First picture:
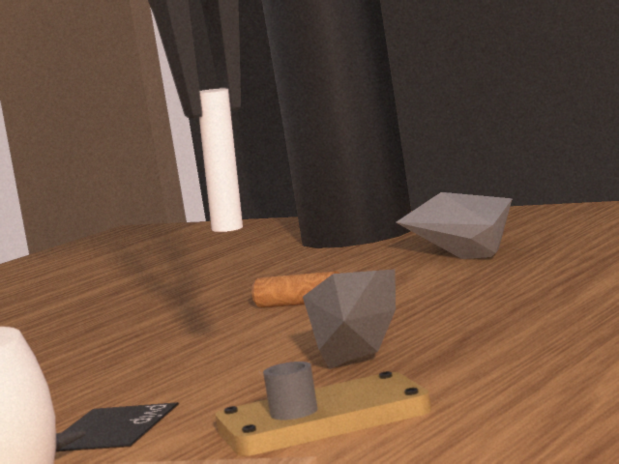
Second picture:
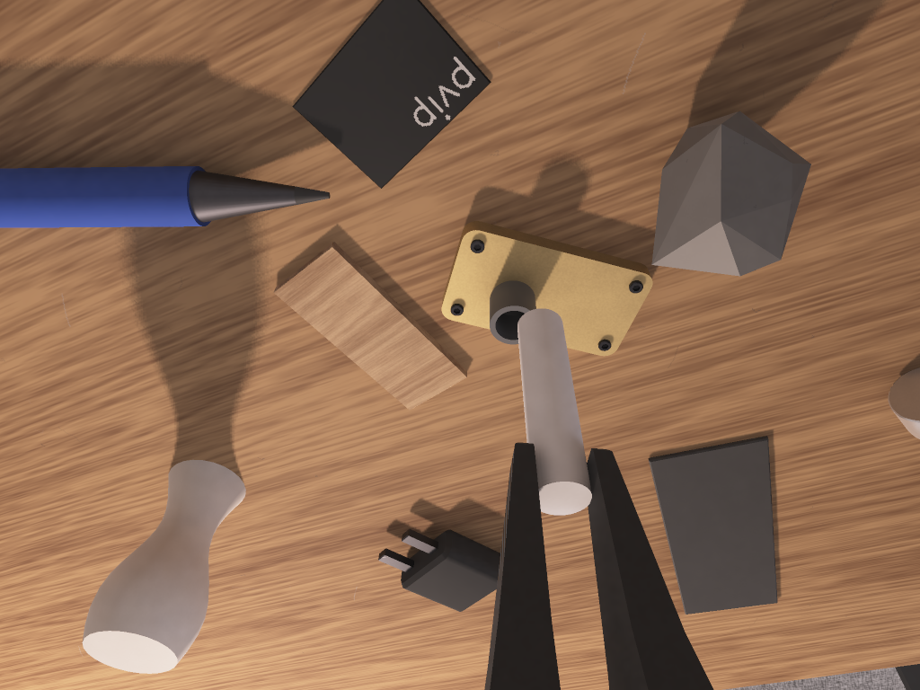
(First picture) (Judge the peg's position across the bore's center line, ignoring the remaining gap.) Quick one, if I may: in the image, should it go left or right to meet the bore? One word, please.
right

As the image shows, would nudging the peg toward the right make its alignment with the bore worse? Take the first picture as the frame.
No

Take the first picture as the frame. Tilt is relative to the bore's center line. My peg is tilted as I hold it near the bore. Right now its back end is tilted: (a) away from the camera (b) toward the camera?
b

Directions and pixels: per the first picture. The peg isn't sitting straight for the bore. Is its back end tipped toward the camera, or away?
Toward

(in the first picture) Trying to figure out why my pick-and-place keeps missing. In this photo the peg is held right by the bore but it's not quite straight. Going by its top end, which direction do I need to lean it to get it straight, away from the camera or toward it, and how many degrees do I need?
Away from the camera, 3°

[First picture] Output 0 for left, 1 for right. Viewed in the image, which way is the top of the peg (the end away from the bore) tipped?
1

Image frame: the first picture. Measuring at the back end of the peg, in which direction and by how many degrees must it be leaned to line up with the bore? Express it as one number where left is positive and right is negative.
+3°

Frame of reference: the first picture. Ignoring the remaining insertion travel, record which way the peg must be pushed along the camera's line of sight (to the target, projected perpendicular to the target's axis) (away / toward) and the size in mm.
Toward, 31 mm

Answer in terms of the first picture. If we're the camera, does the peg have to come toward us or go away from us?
toward us

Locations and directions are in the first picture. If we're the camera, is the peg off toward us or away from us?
away from us
